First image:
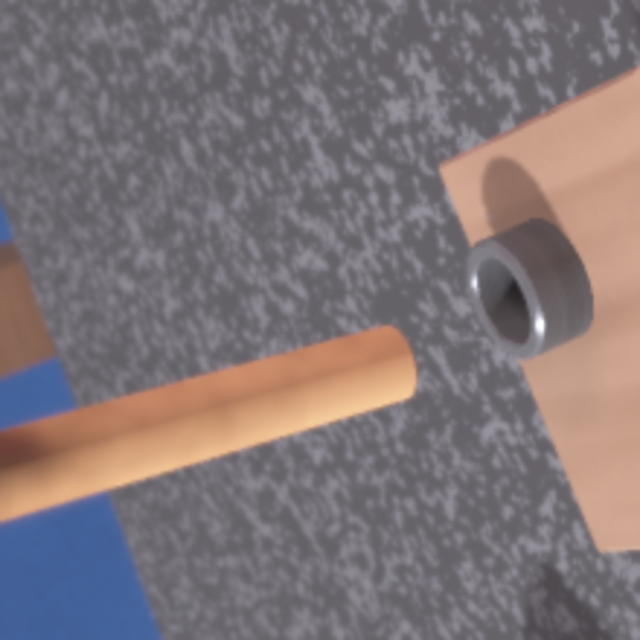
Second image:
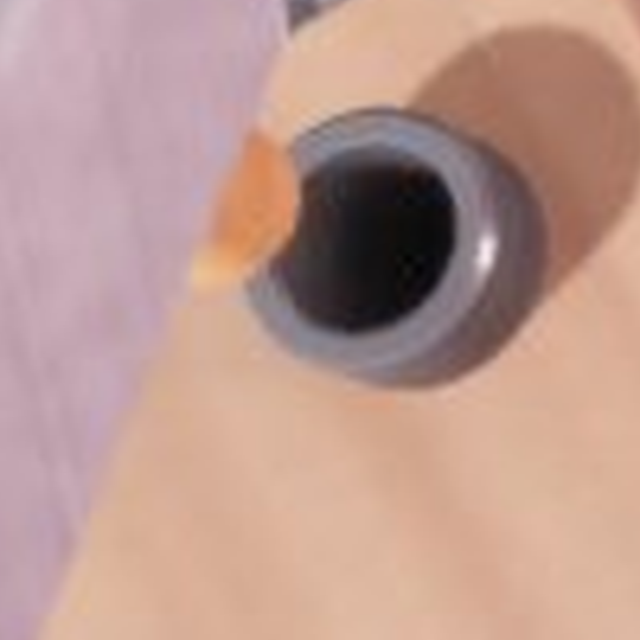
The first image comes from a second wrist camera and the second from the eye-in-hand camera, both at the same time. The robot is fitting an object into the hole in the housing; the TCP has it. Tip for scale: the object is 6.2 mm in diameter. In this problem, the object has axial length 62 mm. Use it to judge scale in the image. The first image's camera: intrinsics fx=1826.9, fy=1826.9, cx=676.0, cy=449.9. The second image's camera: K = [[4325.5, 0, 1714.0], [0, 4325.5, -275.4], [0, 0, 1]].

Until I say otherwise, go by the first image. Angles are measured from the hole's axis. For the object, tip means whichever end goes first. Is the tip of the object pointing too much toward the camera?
No
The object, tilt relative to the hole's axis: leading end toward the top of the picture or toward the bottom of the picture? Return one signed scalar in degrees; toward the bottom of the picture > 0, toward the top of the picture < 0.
7
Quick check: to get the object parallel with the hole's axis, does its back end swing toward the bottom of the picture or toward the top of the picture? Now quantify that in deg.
Down, 7°
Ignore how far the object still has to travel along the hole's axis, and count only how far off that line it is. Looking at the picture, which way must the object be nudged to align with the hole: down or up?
Up
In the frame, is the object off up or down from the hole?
down
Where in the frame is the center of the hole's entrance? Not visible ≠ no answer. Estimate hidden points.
[501, 301]
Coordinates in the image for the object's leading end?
[395, 362]
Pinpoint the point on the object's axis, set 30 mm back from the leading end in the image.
[36, 465]
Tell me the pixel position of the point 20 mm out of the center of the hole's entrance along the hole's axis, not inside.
[295, 391]
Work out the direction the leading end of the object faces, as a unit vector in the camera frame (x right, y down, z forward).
[0.76, -0.27, 0.59]
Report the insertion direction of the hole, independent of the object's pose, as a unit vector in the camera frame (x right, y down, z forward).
[0.76, -0.40, 0.52]
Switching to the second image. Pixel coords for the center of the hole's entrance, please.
[363, 236]
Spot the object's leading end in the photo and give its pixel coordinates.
[217, 204]
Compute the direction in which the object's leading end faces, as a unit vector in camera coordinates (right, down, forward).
[-0.01, 0.30, 0.95]
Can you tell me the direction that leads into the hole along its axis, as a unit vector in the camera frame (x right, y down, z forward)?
[0.13, 0.29, 0.95]
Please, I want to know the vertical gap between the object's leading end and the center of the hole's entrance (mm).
11.3 mm
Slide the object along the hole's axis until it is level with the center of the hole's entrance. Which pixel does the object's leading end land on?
[345, 256]
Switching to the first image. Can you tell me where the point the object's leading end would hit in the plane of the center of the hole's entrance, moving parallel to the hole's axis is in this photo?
[507, 312]
